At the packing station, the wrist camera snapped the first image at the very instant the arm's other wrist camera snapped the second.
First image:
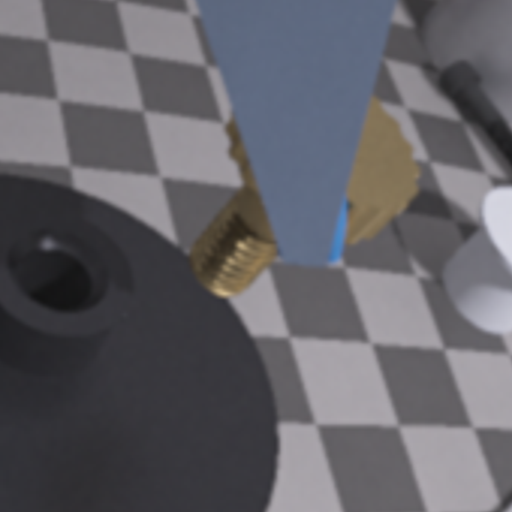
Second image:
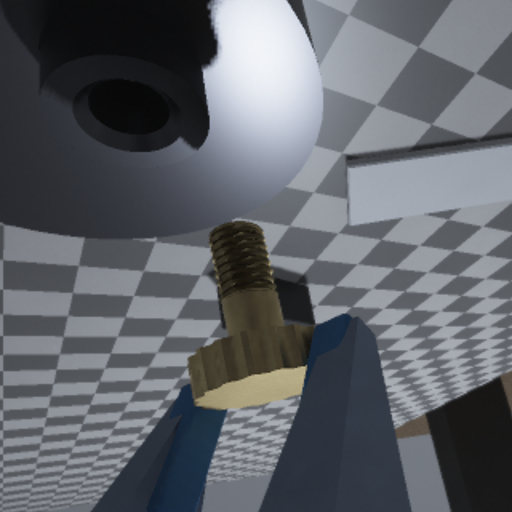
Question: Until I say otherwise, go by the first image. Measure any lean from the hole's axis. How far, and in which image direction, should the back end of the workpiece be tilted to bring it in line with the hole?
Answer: 4.7° to the left
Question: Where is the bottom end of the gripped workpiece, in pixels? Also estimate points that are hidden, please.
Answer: (218, 268)
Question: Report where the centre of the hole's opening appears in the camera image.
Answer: (58, 269)
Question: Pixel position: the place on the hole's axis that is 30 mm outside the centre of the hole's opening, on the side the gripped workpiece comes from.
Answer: (133, 124)
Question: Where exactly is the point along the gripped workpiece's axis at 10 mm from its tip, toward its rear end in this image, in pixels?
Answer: (255, 226)
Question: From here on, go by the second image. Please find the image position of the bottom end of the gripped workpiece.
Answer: (235, 233)
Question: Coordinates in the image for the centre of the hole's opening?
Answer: (131, 118)
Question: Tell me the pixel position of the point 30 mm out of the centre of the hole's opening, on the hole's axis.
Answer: (145, 285)
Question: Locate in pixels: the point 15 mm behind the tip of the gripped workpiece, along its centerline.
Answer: (252, 308)
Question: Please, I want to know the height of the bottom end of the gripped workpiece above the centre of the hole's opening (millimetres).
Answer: 13.4
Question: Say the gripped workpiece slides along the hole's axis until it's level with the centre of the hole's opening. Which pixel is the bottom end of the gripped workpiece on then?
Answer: (226, 174)
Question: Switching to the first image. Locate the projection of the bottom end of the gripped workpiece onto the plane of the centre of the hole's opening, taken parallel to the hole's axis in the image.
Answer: (180, 323)
